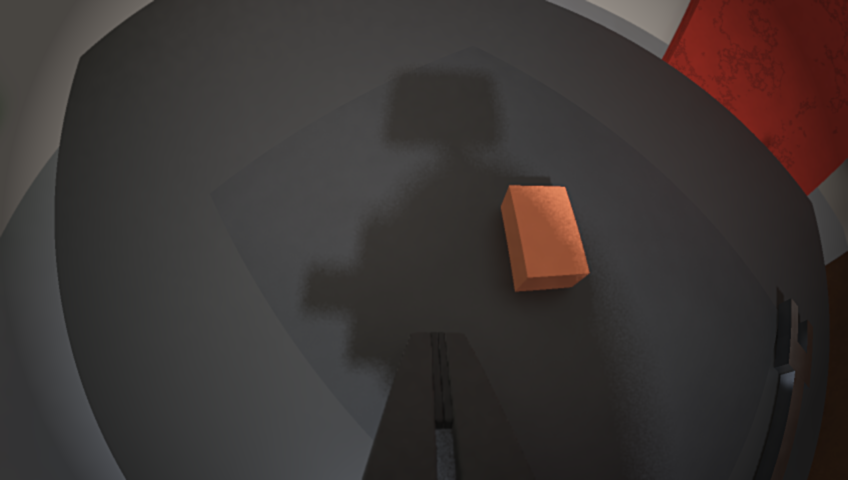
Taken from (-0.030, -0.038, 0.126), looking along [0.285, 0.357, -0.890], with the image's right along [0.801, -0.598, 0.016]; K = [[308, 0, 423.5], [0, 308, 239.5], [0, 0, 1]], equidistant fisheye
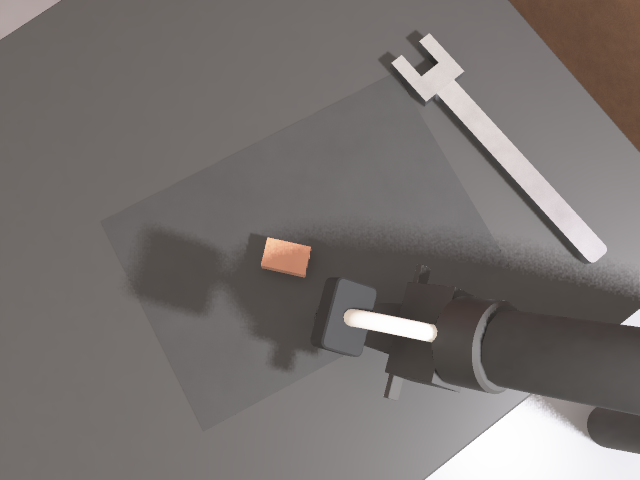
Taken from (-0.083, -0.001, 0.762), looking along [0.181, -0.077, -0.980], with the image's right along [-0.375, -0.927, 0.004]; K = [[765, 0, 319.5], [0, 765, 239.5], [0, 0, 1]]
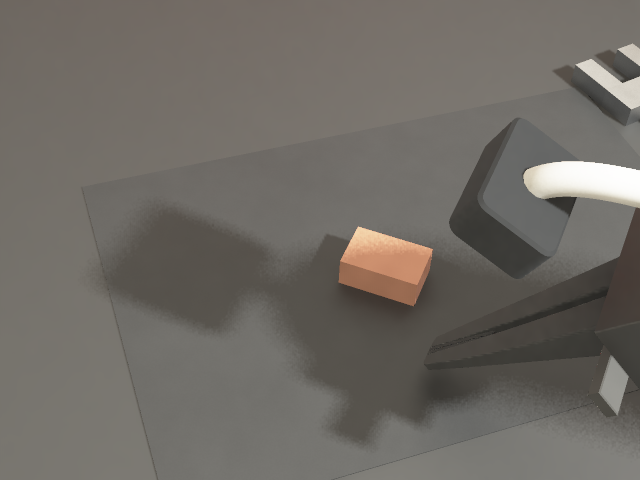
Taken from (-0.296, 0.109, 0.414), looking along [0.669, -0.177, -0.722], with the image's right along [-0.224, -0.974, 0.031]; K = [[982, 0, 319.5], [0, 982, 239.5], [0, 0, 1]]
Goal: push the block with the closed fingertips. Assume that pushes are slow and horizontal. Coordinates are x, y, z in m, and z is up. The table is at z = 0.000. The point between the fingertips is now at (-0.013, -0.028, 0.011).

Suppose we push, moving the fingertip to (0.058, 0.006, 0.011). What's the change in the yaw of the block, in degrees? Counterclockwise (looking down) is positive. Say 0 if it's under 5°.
-21

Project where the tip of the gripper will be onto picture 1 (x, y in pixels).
(510, 186)

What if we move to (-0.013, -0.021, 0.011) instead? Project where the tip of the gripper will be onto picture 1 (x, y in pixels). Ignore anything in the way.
(426, 322)
